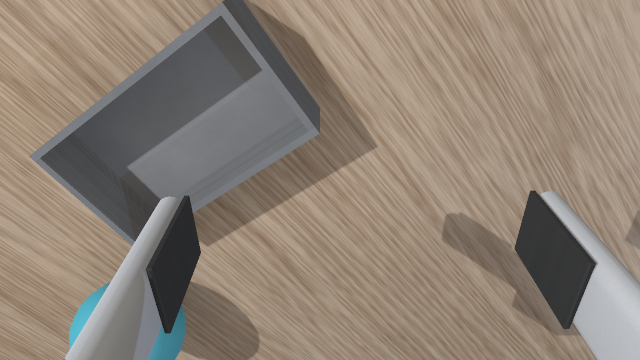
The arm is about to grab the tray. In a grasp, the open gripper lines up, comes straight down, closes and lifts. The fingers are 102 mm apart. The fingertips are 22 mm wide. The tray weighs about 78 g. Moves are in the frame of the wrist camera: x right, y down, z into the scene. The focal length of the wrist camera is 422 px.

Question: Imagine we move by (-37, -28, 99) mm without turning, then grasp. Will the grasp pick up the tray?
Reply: Yes.
